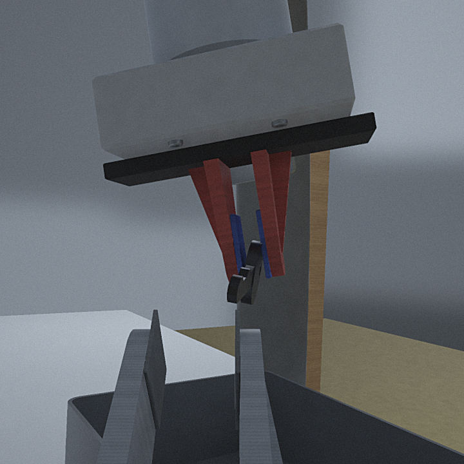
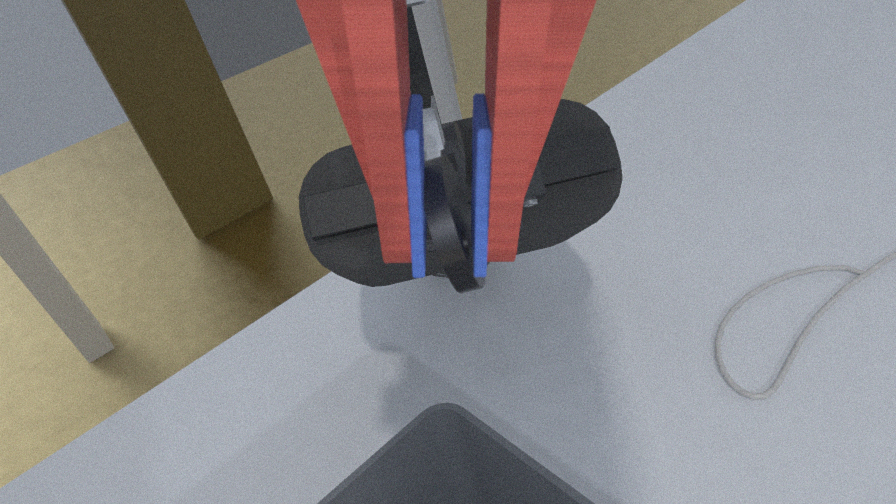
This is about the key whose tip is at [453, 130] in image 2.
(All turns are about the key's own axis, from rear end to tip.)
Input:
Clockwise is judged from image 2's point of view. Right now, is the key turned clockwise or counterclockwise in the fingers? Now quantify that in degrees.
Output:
Counterclockwise, 19°
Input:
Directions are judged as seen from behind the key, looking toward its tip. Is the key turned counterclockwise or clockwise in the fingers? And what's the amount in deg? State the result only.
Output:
Counterclockwise, 19°
